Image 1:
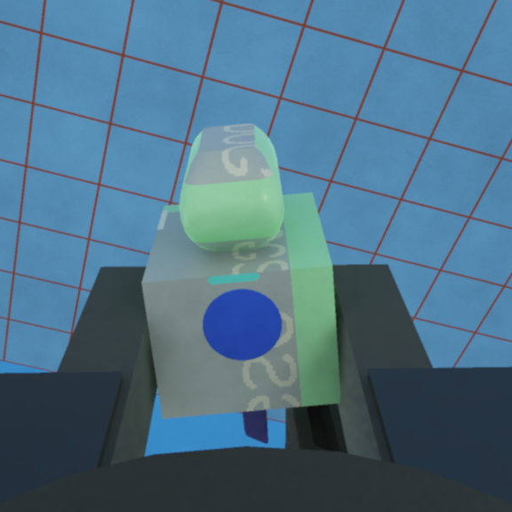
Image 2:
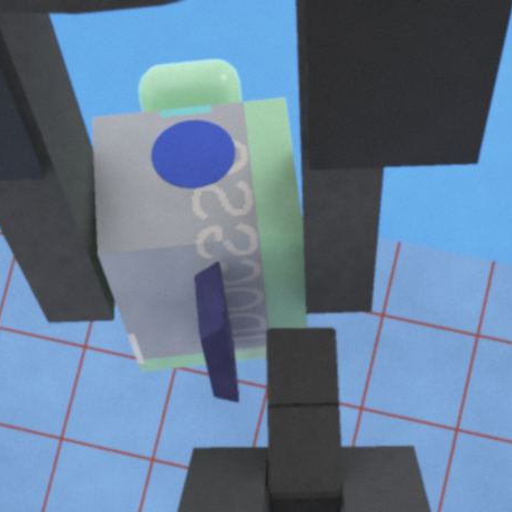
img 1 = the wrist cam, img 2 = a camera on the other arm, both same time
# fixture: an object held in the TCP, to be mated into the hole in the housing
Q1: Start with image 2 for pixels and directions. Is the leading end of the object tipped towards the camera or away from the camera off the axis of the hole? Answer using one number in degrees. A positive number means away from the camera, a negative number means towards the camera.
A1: -1
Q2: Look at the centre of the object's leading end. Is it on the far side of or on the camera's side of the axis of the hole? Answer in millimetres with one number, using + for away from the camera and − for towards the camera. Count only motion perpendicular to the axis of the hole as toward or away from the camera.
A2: 0.6
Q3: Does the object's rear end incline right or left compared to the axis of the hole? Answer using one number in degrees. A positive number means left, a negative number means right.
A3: 5
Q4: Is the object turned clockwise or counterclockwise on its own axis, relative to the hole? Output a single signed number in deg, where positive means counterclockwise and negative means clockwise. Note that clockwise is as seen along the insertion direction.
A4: -2
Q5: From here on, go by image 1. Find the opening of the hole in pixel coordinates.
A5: [319, 411]
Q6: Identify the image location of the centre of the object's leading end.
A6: [255, 404]
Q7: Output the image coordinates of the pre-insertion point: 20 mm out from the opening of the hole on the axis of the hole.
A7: [321, 314]
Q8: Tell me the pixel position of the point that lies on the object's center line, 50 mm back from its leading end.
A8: [227, 138]
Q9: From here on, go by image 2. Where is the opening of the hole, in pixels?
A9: [299, 377]
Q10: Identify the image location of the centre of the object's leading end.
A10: [220, 369]
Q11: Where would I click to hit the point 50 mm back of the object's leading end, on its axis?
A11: [195, 104]
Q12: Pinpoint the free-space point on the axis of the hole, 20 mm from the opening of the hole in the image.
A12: [295, 261]
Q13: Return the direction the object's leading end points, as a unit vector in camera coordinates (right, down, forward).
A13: [0.12, 0.91, -0.40]
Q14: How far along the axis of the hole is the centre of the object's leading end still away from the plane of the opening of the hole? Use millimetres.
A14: 1.8 mm
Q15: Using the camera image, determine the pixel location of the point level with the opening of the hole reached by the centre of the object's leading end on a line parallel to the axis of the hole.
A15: [220, 379]
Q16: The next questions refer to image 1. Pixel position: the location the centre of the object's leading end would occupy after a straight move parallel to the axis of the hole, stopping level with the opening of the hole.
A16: [255, 412]
